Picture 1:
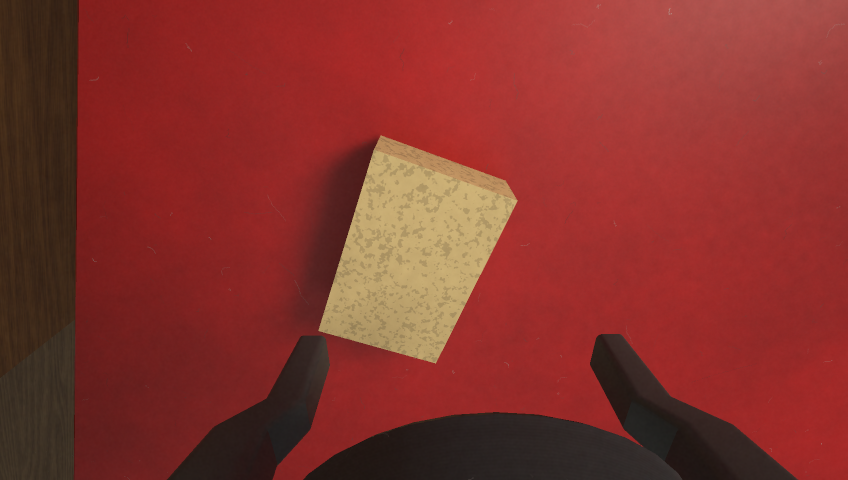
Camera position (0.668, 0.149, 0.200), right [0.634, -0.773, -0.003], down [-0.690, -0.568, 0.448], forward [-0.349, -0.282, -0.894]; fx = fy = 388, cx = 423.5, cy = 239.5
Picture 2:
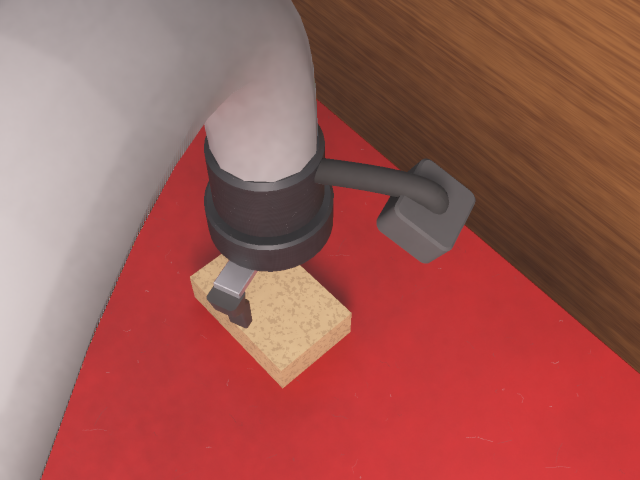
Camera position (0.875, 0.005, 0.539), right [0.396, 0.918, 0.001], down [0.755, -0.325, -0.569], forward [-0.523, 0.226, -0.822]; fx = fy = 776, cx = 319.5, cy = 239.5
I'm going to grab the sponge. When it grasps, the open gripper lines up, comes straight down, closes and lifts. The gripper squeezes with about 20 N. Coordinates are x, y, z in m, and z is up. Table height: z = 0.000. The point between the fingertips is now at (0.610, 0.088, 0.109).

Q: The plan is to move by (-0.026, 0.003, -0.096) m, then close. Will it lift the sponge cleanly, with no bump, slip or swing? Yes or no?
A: Yes
